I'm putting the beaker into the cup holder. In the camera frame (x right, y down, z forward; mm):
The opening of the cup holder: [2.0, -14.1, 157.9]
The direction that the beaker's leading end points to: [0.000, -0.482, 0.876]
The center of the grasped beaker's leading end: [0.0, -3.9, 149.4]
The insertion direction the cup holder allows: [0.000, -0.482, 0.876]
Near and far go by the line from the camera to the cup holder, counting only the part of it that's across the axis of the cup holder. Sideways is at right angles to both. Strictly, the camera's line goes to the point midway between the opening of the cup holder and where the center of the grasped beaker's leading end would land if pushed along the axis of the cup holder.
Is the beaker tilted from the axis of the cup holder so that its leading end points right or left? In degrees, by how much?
0°

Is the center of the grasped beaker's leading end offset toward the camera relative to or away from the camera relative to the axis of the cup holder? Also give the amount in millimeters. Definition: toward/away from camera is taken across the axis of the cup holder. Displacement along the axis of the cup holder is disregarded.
4.9 mm away

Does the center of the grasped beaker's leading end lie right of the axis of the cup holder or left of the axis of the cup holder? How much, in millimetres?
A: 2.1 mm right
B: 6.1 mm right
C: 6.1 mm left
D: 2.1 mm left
D
